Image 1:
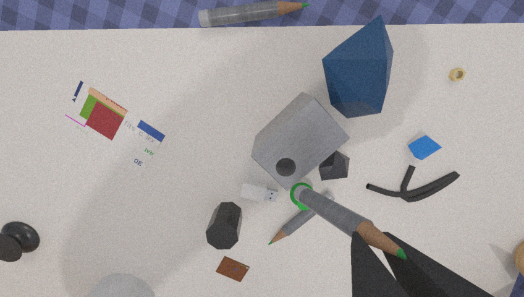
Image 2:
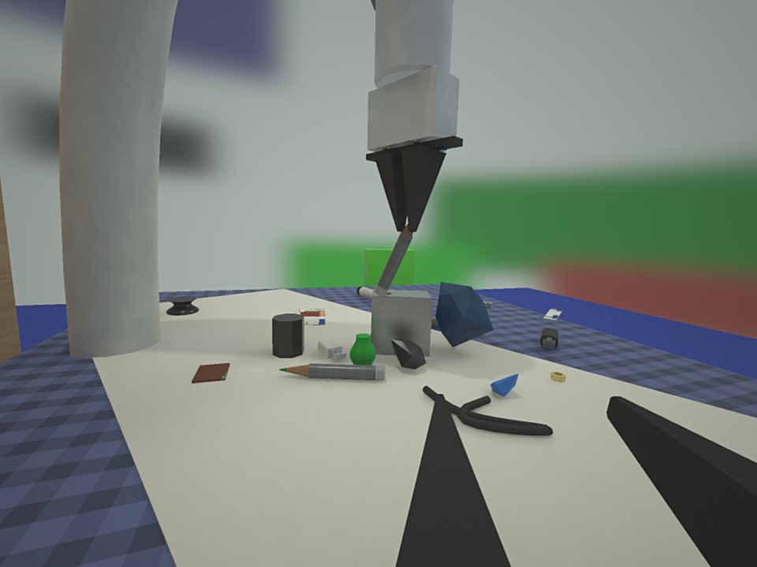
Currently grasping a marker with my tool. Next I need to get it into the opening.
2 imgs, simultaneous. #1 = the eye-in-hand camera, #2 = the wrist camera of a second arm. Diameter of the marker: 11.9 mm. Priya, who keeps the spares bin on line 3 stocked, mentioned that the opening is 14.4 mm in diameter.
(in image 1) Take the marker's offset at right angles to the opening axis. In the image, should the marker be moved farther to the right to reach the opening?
No
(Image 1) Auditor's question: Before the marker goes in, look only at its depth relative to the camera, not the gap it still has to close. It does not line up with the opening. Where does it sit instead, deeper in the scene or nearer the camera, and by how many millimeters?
Deeper in the scene, 20.5 mm
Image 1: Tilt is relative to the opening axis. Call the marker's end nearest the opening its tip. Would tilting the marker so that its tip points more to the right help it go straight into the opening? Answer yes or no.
yes
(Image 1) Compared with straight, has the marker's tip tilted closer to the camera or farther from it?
Farther from the camera.
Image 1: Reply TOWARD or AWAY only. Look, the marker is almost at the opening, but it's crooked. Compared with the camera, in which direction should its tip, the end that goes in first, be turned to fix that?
TOWARD
